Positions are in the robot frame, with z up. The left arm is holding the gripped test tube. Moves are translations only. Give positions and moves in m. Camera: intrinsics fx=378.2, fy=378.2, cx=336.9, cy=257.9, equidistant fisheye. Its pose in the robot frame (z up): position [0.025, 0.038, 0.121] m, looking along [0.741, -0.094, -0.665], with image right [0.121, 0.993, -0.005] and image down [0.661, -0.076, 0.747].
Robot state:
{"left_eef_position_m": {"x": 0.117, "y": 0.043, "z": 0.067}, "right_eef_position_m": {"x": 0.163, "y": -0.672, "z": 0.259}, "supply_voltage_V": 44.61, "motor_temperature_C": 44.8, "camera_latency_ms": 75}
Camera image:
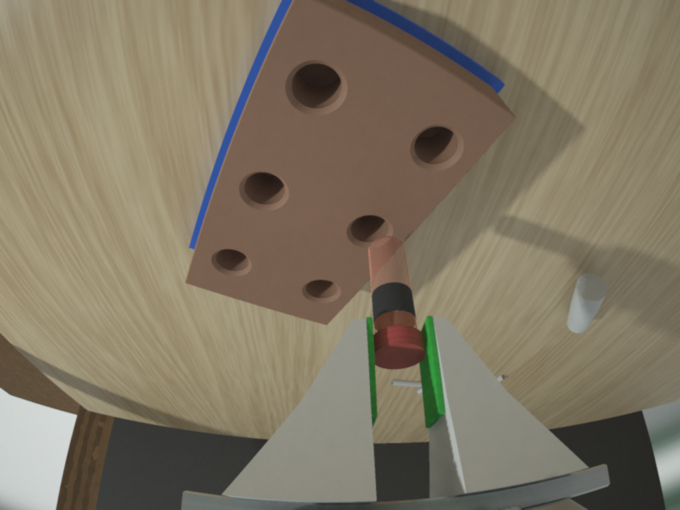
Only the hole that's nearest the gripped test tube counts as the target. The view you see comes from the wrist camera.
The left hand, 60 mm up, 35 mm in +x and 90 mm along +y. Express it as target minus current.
{"x": 0.035, "y": 0.090, "z": 0.060}
